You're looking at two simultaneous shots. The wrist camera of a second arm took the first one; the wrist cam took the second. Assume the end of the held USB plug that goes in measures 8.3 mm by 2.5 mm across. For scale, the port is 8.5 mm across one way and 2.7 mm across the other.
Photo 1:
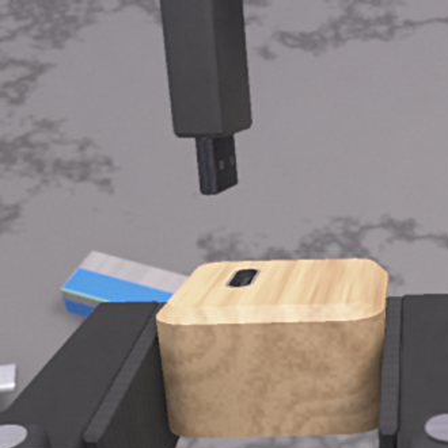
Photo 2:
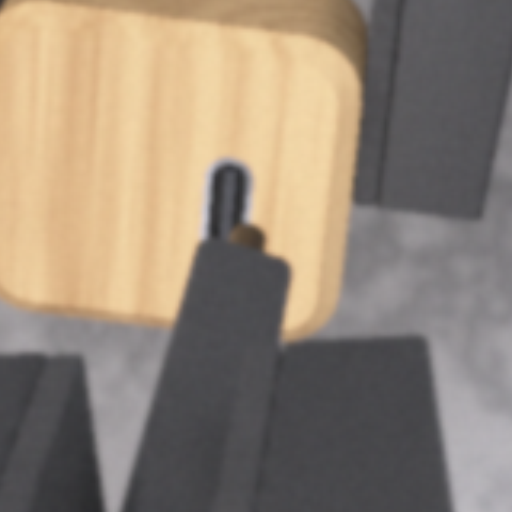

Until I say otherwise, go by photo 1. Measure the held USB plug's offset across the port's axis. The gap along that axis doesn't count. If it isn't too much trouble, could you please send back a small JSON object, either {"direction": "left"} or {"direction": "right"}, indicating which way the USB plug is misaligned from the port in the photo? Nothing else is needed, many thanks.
{"direction": "left"}
